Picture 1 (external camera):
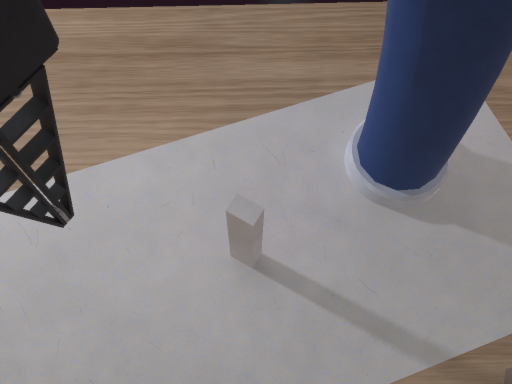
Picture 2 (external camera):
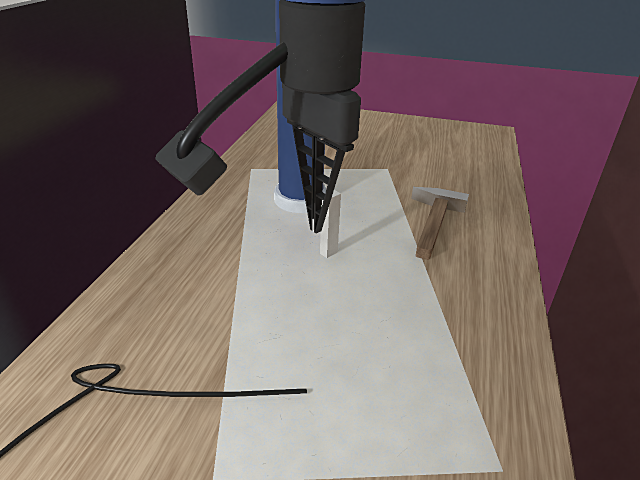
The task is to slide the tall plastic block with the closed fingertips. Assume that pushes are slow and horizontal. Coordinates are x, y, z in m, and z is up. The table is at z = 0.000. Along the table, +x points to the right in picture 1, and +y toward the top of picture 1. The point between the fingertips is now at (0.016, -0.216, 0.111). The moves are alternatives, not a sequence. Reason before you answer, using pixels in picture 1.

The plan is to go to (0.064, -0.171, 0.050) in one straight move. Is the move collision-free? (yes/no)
Path of the gripper's tip: (64, 218) to (162, 194)
Height above the table: 0.111 m to 0.050 m
Nothing is in the way.
Answer: yes

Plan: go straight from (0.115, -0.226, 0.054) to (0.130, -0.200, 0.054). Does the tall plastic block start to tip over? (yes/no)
Center of mass: (245, 234)
Path: (227, 261) to (248, 227)
The push is 0.054 m up, and the edge of the base is 0.007 m past the center of mass.
Tipping takes table friction over about 0.1, and most tables have more.
Answer: yes

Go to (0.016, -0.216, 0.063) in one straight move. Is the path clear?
Path of the gripper's tip: (64, 218) to (86, 243)
Height above the table: 0.111 m to 0.063 m
Nothing is in the way.
Answer: Yes
